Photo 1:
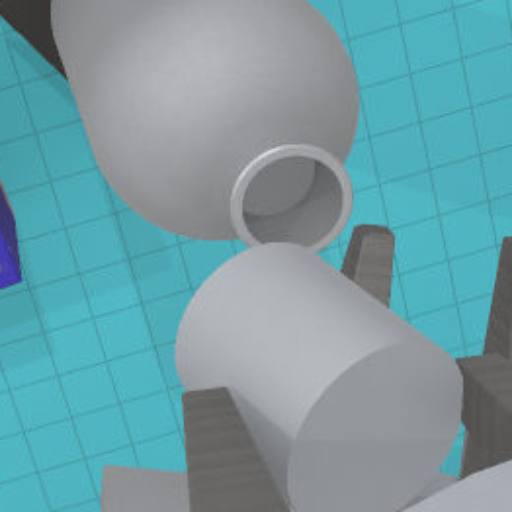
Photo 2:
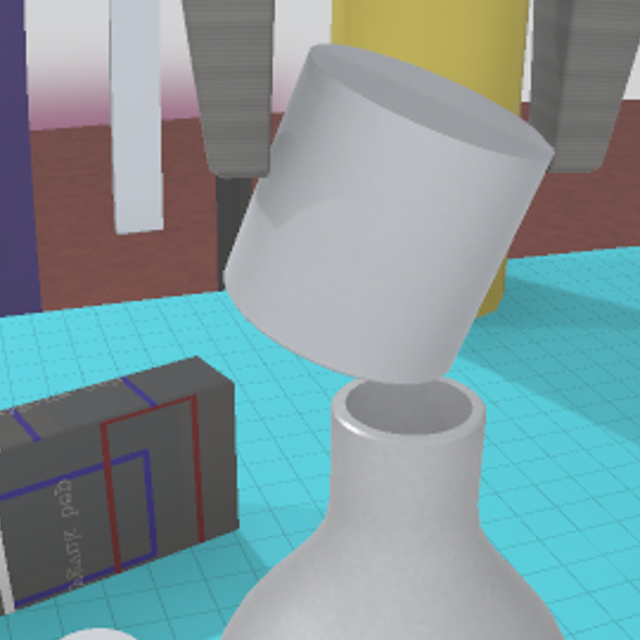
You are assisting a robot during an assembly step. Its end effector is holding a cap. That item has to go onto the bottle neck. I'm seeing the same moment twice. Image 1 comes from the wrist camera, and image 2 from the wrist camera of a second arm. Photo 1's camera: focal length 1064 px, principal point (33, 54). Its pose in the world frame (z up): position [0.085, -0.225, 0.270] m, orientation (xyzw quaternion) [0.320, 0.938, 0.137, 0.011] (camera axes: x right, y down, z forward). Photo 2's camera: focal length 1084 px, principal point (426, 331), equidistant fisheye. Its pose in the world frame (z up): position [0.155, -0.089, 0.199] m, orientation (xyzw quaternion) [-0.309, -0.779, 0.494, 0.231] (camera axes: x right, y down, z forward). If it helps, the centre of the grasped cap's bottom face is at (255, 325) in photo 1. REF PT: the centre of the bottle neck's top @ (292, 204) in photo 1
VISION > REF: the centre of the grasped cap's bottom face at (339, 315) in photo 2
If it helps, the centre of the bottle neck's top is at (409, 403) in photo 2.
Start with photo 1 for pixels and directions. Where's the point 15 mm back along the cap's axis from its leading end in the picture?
(338, 402)
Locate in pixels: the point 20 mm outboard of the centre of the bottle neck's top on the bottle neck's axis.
(348, 277)
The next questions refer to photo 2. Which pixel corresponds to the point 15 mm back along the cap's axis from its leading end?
(404, 164)
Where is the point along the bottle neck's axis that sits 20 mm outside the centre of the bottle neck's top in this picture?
(419, 216)
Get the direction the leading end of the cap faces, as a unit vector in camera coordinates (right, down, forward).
[-0.39, 0.83, 0.39]
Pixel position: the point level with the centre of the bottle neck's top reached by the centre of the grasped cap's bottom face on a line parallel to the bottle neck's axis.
(336, 450)
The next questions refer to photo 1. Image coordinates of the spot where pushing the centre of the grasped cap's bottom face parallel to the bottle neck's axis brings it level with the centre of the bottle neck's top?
(226, 271)
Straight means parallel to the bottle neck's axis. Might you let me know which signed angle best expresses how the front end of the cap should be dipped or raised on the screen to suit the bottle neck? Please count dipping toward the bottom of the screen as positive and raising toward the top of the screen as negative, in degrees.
+3.8°
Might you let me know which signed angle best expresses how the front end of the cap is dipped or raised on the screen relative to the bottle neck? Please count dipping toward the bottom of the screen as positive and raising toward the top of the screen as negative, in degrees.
-3.8°
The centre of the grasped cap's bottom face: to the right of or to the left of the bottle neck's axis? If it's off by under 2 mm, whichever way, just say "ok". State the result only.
left
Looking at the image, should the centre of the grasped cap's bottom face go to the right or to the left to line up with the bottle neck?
right
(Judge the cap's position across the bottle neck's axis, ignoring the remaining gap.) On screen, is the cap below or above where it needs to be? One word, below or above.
below
